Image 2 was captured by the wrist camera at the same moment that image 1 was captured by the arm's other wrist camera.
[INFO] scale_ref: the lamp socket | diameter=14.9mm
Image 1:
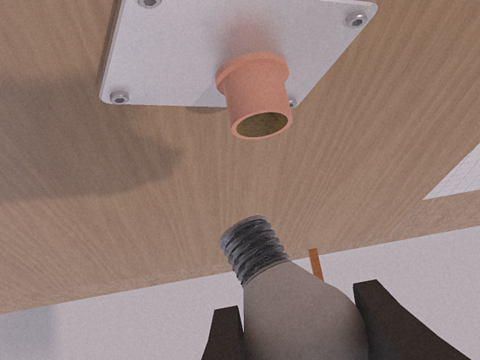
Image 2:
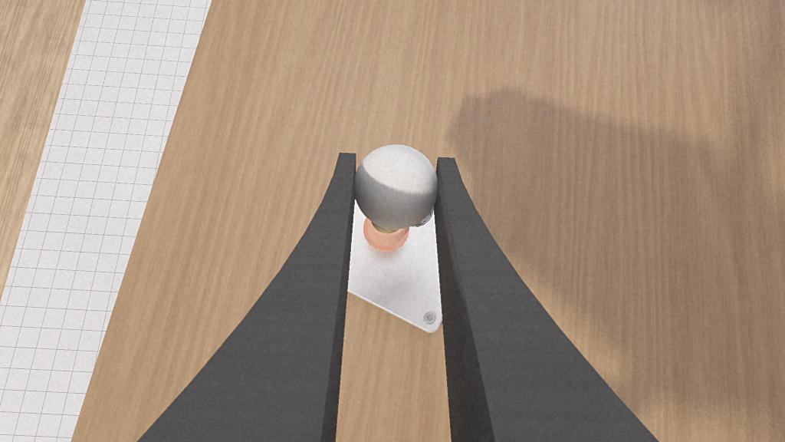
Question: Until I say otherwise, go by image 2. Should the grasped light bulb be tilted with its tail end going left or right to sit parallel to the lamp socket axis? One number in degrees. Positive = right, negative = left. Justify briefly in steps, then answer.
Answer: Leading end at x=416, y=209
30 mm back along its center line: x=396, y=187
If it were straight, that would be at x=424, y=178
The difference has a component of 26.1 px left
At about 2.99 px/mm, that's 26.1 / 2.99 = 8.7 mm
Its tail end leans asin(8.7 / 30) = 17° that way, so its leading end points right
Answer: 17
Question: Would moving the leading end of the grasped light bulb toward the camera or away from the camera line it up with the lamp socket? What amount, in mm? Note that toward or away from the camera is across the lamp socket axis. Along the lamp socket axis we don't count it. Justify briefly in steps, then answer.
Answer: Image 2: leading end at x=416, y=209, lamp socket at x=387, y=217
Image 1: leading end at x=242, y=230, lamp socket at x=262, y=125
Let g be the gap along the axis, d the offset away from image 2's camera, and s the offset to the right in image 2
s ≈ 11.4 mm
In image 2 it looks 4.2 mm out along the axis: 0.34 g + 0.94 d - 0.06 s = 4.2
In image 1 it looks 24.6 mm out along the axis: 0.9 g + 0.43 d - 0.08 s = 24.6
Solving: g = 31.3 mm, d = -6.1 mm
Answer: away, 6.1 mm
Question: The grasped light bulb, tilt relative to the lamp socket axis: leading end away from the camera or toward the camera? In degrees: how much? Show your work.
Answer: Leading end at x=416, y=209
30 mm back along its center line: x=396, y=187
If it were straight, that would be at x=424, y=178
The difference has a component of 12.0 px toward the camera
At about 2.75 px/mm, that's 12.0 / 2.75 = 4.4 mm
Its tail end leans asin(4.4 / 30) = 8° that way, so its leading end points away from the camera
Answer: away, 8 degrees
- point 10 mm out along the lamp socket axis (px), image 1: x=268, y=157
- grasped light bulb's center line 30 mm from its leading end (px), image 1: x=303, y=338
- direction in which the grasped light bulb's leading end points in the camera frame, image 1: [-0.46, -0.77, 0.44]
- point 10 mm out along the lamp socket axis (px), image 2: x=388, y=209
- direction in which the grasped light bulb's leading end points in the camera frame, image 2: [0.27, 0.23, 0.94]
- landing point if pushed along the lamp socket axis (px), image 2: x=410, y=234
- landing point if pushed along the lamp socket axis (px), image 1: x=222, y=120
